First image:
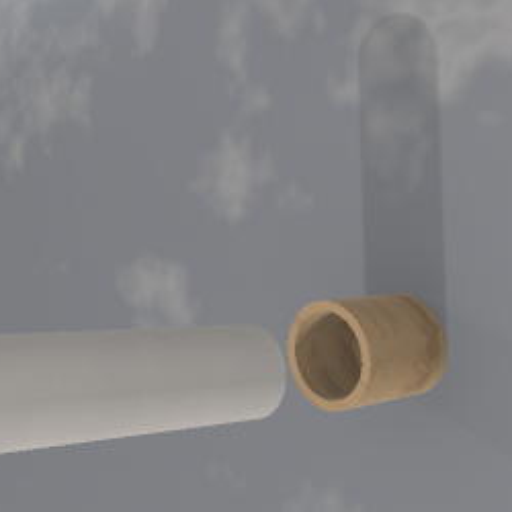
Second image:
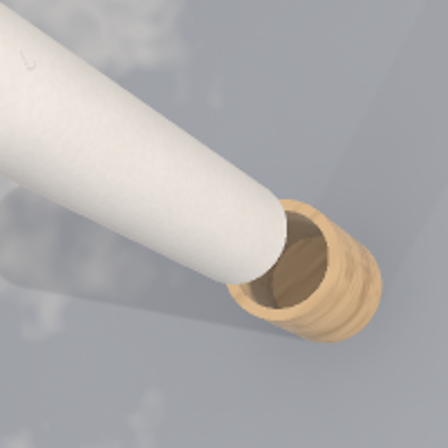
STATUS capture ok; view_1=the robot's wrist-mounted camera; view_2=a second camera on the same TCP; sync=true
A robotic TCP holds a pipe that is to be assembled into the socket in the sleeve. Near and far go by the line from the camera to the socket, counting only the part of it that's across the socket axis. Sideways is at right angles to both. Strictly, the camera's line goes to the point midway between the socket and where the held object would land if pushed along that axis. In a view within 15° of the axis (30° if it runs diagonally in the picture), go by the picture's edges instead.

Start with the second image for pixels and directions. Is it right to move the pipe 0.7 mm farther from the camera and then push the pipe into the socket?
Not yet. Swing the pipe's back end 2.9 degrees closer to the camera, pivoting on its tip. Then make that move, and guide it straight in.
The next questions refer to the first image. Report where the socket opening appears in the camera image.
x=327, y=355
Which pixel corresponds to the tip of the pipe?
x=252, y=371
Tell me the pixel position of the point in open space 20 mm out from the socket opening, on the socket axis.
x=258, y=365
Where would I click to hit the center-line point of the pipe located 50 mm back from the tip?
x=26, y=390
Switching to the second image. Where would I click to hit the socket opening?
x=280, y=259
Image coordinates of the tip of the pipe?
x=237, y=232
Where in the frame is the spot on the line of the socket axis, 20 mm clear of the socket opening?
x=236, y=232
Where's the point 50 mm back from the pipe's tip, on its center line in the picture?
x=62, y=129
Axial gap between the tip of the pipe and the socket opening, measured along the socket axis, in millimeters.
21.4 mm
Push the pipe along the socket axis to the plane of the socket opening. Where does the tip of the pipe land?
x=284, y=261
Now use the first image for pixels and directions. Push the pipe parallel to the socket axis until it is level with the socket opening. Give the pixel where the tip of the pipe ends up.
x=326, y=359
